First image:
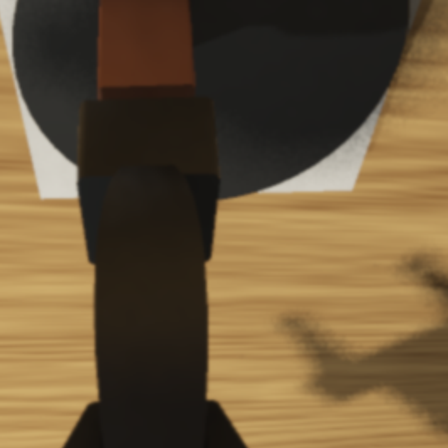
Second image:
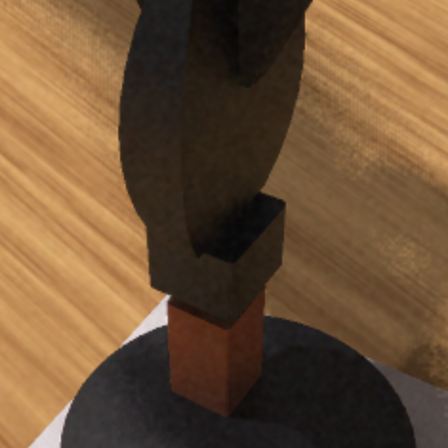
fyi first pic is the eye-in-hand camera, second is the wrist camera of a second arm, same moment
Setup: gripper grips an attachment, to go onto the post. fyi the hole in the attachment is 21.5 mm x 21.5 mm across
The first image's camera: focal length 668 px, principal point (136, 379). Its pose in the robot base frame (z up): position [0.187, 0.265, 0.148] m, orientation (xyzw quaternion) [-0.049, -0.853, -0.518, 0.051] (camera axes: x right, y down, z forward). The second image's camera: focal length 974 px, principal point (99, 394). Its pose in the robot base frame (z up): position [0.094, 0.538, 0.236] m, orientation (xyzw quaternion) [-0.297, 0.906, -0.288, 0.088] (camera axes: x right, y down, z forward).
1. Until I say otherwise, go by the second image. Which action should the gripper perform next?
It's lined up and straight, so slide it straight on.
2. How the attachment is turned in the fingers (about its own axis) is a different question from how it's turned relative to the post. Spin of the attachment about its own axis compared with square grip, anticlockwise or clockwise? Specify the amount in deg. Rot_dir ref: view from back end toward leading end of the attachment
0°
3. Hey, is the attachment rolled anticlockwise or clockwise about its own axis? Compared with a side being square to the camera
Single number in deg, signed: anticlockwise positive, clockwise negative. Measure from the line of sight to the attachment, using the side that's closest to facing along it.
-32
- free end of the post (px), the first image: (146, 124)
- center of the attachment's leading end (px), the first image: (147, 149)
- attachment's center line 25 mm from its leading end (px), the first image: (149, 239)
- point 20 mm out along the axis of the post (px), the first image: (148, 192)
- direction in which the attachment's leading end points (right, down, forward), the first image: [-0.01, -0.89, 0.46]
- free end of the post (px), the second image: (216, 293)
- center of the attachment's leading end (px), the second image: (216, 274)
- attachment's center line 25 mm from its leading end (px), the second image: (215, 202)
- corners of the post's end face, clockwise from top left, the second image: (204, 259), (267, 284), (228, 331), (164, 303)
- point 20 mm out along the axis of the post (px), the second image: (216, 239)
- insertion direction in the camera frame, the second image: [0.09, 0.63, 0.77]
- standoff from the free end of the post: 7.5 mm
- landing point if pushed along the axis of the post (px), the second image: (216, 293)
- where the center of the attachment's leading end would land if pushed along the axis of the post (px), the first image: (146, 124)
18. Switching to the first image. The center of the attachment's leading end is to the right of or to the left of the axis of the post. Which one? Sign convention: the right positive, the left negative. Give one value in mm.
0.0
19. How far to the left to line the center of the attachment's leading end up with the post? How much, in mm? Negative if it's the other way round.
0.0
